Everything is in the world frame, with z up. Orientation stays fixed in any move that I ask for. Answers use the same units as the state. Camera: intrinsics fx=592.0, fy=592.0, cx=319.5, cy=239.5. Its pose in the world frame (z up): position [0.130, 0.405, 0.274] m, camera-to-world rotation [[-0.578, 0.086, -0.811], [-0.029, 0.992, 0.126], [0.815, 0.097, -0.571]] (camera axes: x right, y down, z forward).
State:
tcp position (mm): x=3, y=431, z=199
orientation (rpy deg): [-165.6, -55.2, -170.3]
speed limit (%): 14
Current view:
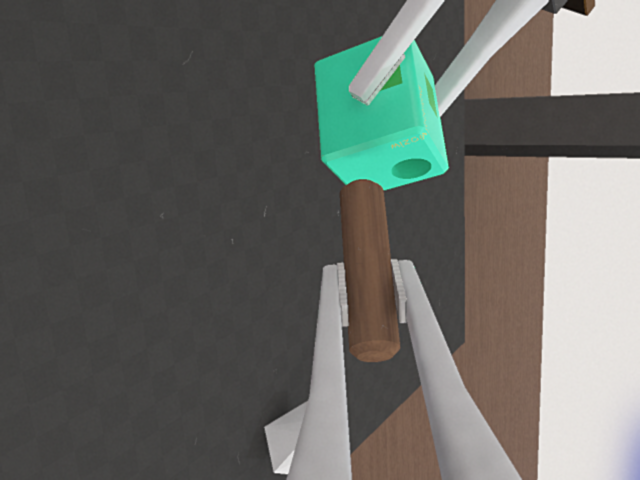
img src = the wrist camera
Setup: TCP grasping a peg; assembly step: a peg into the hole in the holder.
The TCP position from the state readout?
x=3, y=431, z=199

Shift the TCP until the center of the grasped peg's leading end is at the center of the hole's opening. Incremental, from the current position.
x=-27, y=-5, z=1
